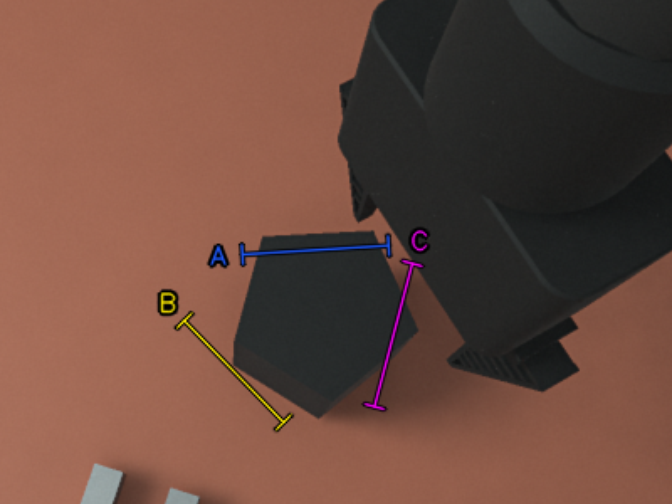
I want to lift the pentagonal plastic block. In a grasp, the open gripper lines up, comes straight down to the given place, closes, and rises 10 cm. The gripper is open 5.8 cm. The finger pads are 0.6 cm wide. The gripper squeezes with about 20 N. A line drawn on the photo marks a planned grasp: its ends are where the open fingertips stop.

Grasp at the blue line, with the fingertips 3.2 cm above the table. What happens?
It's held firmly, and lifts cleanly.
